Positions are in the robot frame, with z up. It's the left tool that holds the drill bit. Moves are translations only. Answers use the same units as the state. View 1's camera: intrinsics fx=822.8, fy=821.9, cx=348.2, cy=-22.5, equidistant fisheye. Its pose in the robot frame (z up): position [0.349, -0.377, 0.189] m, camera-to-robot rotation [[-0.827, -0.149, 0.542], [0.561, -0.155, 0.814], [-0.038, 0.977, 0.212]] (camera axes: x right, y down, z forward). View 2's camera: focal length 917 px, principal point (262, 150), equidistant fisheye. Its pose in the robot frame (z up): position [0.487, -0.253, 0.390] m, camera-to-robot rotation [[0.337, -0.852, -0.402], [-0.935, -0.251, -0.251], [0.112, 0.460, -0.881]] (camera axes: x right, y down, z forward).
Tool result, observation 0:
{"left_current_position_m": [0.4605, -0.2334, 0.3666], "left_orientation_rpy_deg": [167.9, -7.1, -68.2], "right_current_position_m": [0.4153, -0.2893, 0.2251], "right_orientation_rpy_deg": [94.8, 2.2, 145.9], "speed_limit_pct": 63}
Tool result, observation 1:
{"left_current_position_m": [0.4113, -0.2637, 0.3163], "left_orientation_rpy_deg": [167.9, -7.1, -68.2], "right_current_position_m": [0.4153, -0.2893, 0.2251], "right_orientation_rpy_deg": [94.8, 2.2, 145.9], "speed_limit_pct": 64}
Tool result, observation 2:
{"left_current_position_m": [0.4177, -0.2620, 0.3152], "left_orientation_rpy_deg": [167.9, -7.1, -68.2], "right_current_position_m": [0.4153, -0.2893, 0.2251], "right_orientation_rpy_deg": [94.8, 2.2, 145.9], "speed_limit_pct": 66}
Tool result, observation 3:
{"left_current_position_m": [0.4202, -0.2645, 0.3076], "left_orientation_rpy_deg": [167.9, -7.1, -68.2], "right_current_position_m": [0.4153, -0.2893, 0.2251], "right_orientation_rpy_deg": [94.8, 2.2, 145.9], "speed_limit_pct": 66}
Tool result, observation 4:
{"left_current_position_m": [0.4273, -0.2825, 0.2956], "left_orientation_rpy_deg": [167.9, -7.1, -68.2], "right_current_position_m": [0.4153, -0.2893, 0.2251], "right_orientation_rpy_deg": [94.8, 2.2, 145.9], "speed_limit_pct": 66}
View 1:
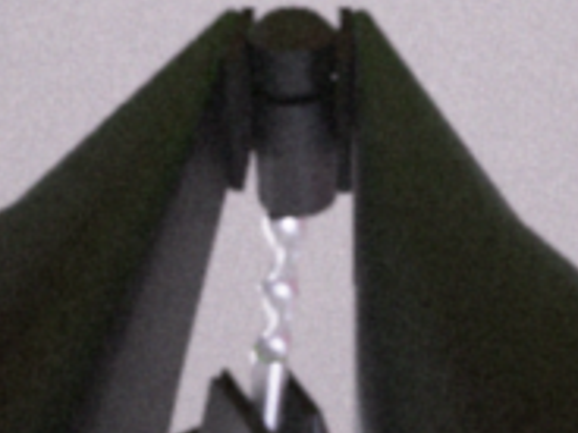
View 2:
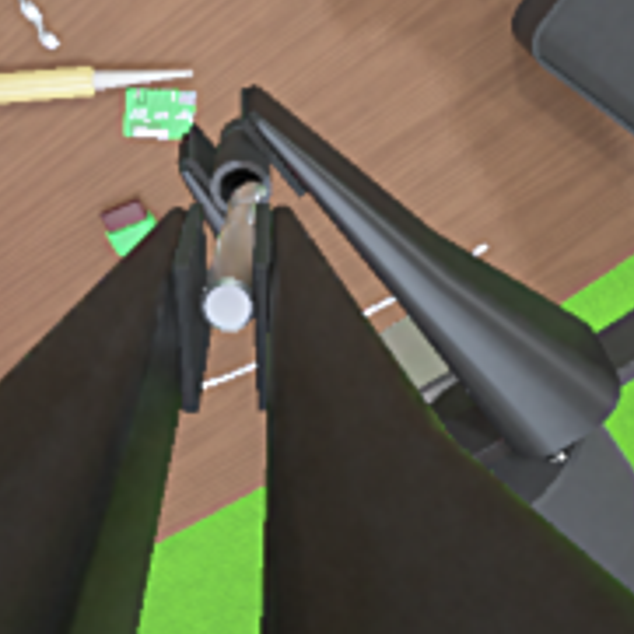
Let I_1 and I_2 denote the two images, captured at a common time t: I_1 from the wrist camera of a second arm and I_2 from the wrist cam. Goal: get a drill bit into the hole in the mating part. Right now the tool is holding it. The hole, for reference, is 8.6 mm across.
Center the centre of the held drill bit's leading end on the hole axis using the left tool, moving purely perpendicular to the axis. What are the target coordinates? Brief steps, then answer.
Now at [0.4273, -0.2825, 0.2956]
Move by [-0.0008, 0.0016, -0.0002]
x: 0.4273 - 0.0008 = 0.4265
y: -0.2825 + 0.0016 = -0.2809
z: 0.2956 - 0.0002 = 0.2954
Answer: [0.4265, -0.2809, 0.2954]

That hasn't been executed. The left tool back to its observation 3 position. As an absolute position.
[0.4202, -0.2645, 0.3076]

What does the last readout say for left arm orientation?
[167.9, -7.1, -68.2]
